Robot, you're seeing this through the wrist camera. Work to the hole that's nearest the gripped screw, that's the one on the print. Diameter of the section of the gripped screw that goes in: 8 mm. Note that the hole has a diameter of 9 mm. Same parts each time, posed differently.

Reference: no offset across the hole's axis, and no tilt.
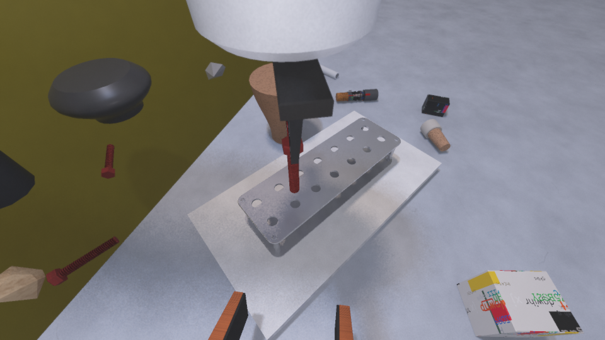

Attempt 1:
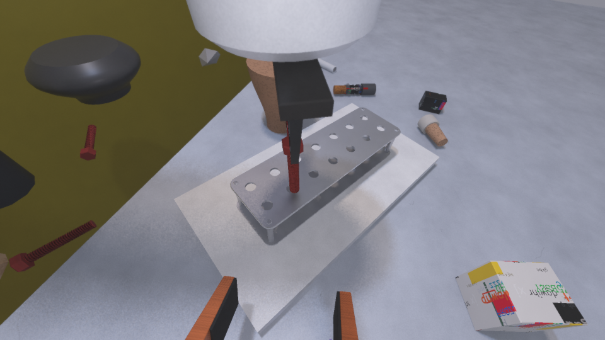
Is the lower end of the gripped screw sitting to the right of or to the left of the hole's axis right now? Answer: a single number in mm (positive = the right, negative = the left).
2
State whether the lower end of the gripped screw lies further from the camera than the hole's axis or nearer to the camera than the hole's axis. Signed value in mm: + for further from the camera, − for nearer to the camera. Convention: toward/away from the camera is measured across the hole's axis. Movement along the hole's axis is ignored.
-4
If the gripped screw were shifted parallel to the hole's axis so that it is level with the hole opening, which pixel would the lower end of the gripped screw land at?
(294, 192)
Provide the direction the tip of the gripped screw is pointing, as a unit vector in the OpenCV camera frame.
[0.00, 0.63, 0.78]
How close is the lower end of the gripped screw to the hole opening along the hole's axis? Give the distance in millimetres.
4 mm

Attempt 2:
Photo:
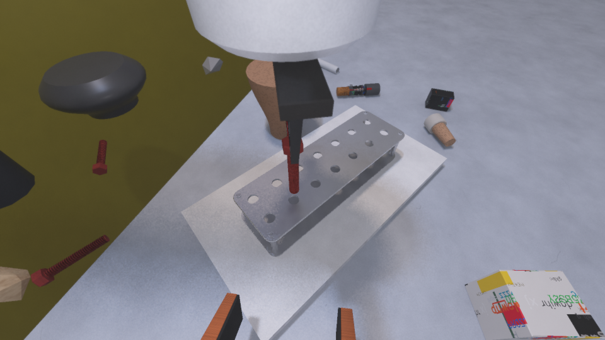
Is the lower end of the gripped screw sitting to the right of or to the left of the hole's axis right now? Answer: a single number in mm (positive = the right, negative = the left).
1
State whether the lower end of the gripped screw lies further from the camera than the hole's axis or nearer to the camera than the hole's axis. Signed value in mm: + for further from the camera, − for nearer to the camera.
2
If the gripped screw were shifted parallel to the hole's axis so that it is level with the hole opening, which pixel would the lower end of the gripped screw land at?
(294, 197)
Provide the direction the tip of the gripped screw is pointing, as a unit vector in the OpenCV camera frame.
[-0.01, 0.64, 0.77]
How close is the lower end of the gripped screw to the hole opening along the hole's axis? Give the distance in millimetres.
11 mm
